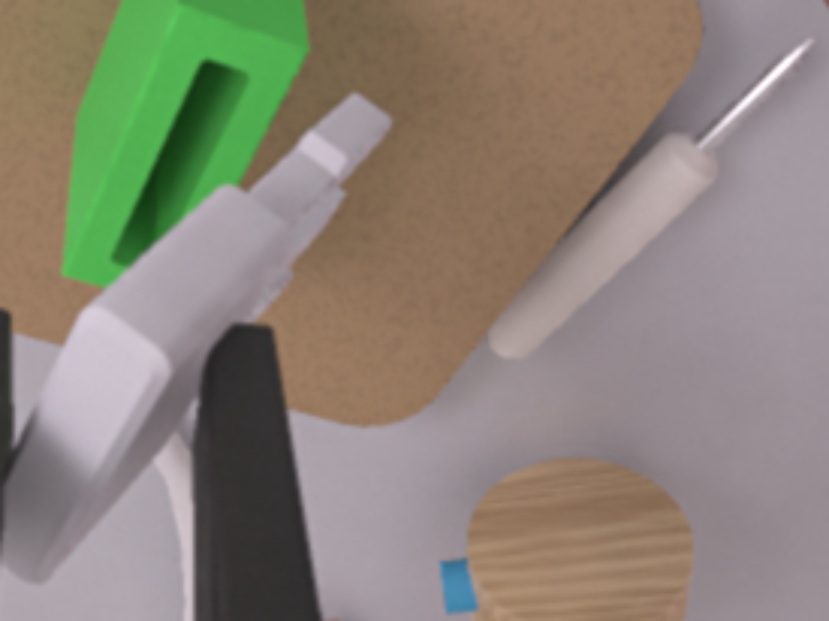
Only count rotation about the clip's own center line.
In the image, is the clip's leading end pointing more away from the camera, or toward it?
away
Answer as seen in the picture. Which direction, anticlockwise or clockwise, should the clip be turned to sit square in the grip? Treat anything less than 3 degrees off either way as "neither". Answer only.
anticlockwise
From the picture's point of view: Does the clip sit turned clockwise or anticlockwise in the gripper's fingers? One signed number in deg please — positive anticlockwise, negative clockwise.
-20
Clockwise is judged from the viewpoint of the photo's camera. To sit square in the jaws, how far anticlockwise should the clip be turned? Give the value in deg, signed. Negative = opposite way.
20
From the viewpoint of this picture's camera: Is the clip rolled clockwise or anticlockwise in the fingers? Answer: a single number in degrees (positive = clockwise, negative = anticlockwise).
20
